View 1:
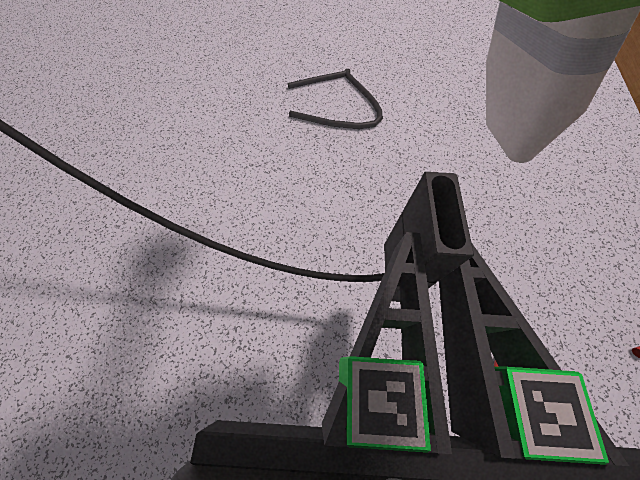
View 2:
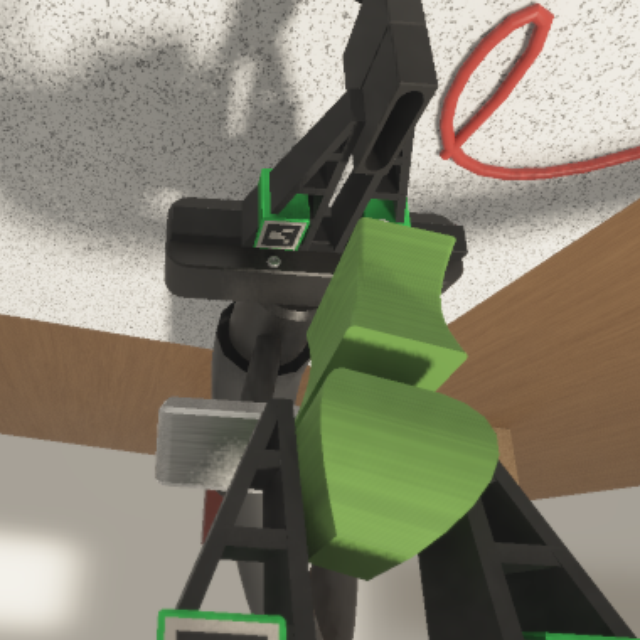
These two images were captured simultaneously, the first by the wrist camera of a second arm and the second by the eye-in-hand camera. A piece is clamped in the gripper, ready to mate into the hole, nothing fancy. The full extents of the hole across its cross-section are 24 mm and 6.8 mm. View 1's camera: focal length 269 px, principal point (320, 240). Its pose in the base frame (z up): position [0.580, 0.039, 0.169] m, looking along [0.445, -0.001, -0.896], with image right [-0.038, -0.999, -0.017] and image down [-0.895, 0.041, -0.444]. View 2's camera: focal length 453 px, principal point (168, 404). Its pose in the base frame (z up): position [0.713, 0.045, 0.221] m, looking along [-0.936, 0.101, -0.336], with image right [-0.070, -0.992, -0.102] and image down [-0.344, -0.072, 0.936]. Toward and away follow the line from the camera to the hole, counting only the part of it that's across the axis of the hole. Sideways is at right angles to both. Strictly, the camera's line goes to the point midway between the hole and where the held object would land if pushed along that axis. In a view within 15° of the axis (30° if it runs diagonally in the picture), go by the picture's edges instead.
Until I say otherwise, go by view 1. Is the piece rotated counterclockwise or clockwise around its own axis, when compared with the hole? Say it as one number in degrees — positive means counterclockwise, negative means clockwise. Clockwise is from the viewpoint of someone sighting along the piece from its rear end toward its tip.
1

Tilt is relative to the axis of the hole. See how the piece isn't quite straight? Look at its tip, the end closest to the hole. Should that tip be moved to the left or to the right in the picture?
Left

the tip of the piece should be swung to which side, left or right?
left

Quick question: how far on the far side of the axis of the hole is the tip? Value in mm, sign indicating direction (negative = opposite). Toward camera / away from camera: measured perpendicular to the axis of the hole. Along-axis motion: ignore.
-8.2

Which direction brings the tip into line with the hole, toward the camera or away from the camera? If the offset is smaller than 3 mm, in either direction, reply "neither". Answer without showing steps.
Away
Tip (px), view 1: (507, 139)
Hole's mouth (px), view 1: (447, 209)
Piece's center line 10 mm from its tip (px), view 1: (530, 71)
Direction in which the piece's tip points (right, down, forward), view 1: [0.19, 0.64, 0.74]
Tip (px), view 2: (373, 242)
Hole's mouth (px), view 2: (392, 134)
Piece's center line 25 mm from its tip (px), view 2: (369, 307)
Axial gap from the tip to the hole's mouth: 30.7 mm
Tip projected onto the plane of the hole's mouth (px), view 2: (363, 153)
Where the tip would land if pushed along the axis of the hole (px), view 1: (432, 229)
